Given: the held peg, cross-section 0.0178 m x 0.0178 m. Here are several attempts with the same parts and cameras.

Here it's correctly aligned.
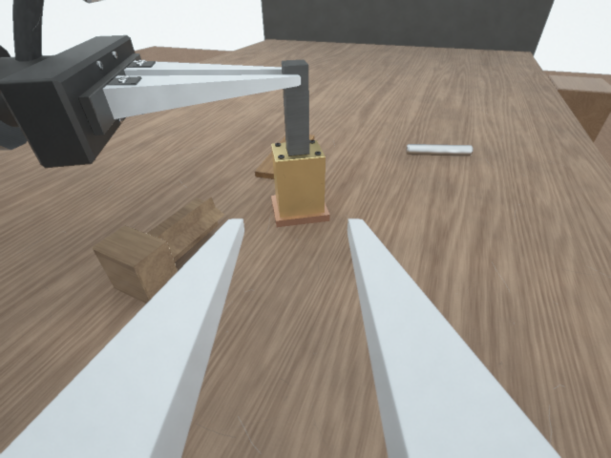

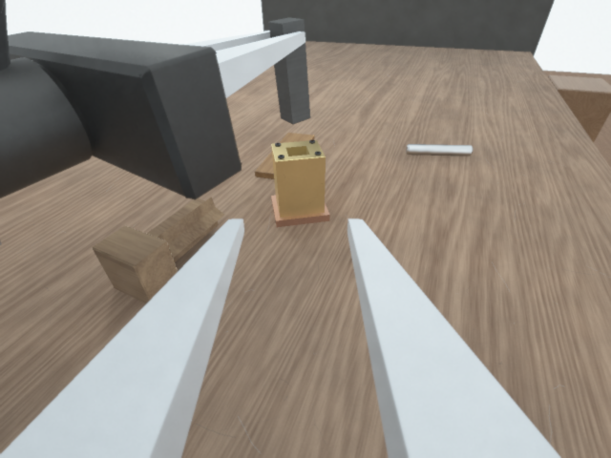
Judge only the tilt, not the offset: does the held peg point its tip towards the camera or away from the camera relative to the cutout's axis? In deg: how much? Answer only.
2° away
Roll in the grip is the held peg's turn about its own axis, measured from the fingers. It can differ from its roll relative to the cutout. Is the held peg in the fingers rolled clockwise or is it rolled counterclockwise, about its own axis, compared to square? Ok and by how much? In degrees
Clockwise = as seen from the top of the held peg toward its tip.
18° clockwise
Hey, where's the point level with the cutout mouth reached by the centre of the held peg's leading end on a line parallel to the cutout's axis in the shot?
(296, 148)
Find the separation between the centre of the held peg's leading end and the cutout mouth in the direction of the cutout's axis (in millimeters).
26.2

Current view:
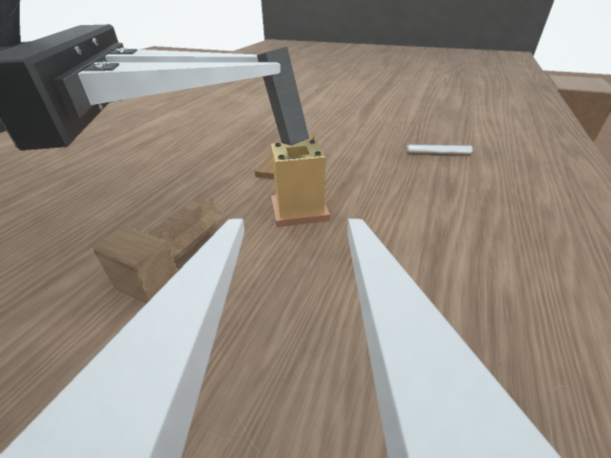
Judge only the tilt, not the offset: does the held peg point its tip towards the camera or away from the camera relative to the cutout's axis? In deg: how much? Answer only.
9° towards
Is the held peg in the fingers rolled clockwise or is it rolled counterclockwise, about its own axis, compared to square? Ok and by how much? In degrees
23° counterclockwise
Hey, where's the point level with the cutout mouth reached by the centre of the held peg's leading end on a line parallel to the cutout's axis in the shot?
(295, 151)
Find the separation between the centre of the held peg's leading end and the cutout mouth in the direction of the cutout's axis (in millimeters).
9.0

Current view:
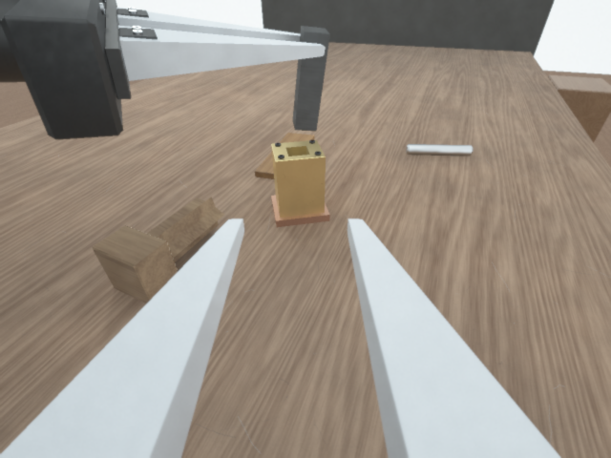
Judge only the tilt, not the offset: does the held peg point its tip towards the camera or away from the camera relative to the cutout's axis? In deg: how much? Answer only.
3° away
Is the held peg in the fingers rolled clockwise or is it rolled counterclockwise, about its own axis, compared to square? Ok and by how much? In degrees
16° clockwise
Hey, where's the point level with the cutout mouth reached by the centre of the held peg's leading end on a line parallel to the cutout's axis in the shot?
(304, 150)
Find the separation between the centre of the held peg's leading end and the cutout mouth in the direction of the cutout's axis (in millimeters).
21.5

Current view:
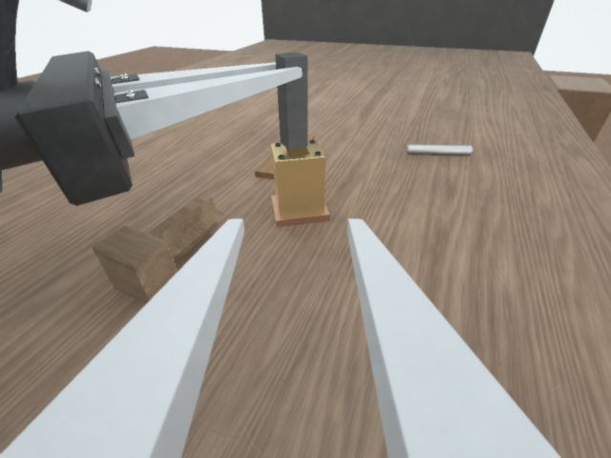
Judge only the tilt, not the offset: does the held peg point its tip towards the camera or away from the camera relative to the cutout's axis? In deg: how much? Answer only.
0°
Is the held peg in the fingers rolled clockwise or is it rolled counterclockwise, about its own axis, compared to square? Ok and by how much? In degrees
0°
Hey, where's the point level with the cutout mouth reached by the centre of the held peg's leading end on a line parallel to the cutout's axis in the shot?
(294, 150)
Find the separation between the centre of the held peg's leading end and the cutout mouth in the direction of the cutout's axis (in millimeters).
4.8

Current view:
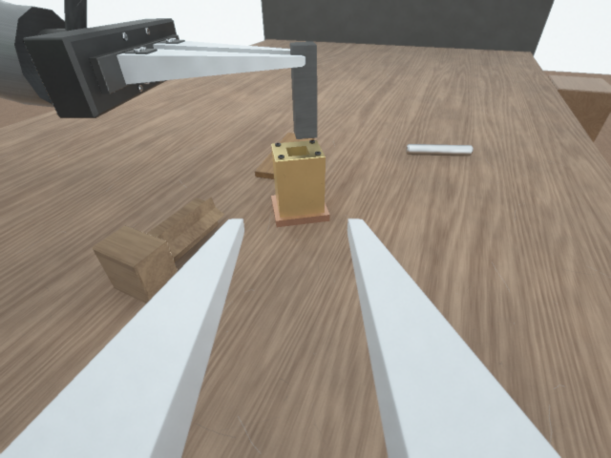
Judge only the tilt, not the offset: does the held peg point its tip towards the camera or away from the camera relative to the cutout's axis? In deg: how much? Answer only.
2° towards
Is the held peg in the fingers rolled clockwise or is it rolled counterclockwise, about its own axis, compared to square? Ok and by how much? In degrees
14° counterclockwise
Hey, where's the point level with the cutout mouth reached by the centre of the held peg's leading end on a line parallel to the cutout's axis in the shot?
(305, 146)
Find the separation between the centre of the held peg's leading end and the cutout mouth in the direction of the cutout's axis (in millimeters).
10.8

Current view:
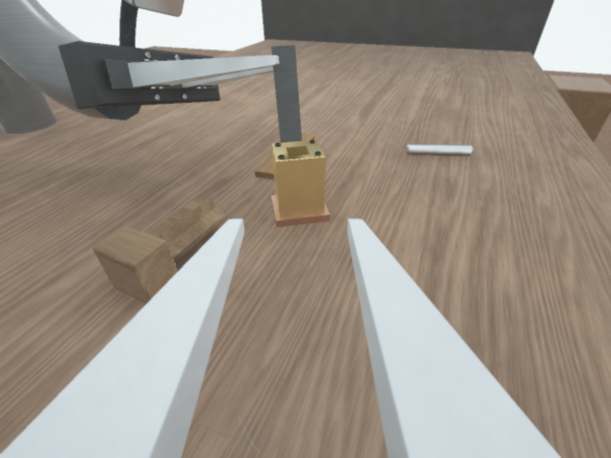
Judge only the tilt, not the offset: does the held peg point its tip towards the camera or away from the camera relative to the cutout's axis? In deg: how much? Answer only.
16° towards
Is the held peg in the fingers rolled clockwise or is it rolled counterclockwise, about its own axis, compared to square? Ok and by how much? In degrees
31° counterclockwise
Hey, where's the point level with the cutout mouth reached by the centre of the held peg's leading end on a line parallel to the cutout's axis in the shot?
(291, 151)
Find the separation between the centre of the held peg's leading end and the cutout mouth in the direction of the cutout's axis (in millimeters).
10.0

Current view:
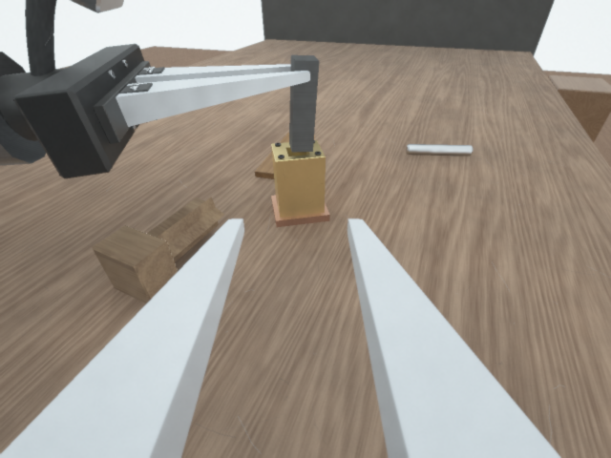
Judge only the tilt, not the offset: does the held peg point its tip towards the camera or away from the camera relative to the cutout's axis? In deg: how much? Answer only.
0°
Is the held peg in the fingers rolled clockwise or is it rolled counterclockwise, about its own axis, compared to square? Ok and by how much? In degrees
0°
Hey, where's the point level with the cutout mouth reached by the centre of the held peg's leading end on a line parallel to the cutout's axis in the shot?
(300, 151)
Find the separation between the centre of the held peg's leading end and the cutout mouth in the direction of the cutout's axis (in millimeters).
3.6
